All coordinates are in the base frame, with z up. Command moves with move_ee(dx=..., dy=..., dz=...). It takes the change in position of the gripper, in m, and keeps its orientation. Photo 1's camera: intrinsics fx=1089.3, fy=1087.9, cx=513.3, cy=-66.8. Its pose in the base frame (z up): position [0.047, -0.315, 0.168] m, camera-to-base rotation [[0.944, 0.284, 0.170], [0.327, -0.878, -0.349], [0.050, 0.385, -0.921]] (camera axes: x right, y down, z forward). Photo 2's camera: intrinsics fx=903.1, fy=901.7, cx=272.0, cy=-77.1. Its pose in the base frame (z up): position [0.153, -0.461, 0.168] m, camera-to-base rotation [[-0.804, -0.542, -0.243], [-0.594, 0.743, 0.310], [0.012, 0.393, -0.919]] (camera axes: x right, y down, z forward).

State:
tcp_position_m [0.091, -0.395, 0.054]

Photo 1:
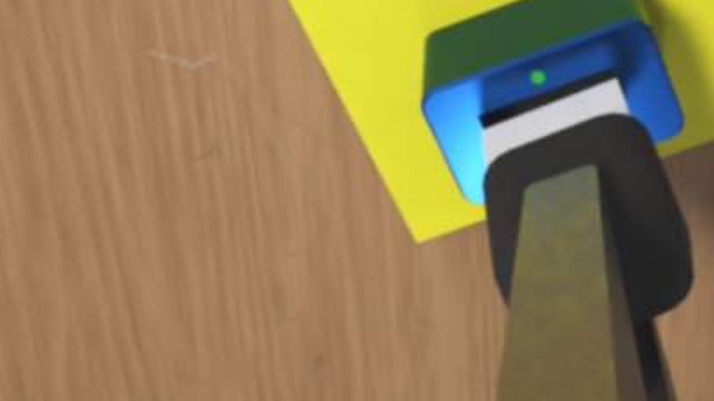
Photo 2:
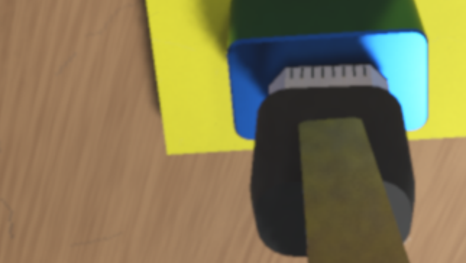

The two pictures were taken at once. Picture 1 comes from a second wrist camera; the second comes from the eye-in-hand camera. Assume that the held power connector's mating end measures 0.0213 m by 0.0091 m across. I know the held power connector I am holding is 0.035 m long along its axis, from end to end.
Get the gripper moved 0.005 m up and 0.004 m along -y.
move_ee(dx=0.000, dy=-0.004, dz=0.005)

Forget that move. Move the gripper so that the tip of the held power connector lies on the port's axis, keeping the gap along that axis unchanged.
move_ee(dx=-0.001, dy=0.001, dz=0.000)
